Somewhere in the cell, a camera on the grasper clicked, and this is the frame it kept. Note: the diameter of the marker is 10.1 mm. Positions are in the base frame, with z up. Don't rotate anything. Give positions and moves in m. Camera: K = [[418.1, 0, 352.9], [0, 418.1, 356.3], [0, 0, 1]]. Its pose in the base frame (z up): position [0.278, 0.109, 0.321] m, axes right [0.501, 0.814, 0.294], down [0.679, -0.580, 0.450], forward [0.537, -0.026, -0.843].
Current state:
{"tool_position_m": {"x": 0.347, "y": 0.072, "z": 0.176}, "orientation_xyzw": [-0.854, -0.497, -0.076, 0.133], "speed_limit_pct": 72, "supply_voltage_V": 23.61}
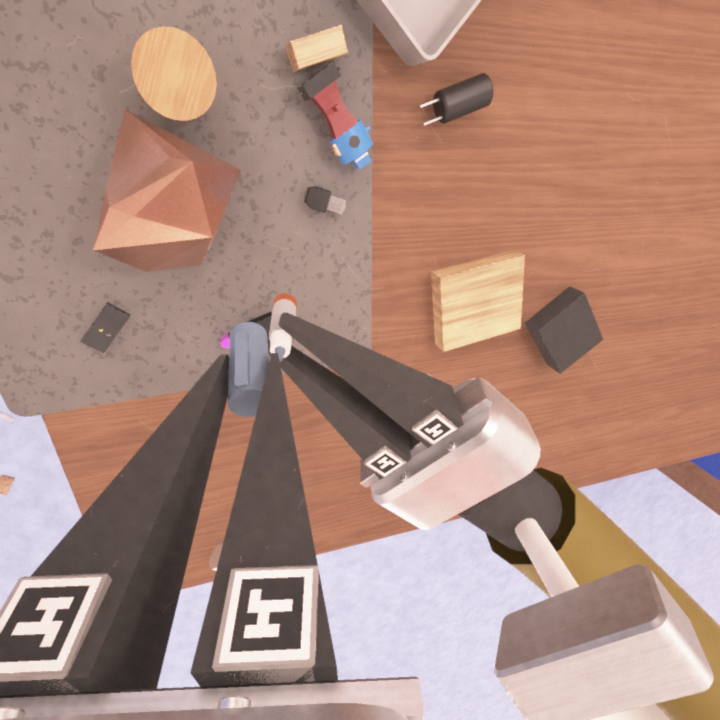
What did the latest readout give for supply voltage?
23.61 V
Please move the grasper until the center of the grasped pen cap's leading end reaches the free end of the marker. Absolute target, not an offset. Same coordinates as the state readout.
{"x": 0.367, "y": 0.074, "z": 0.170}
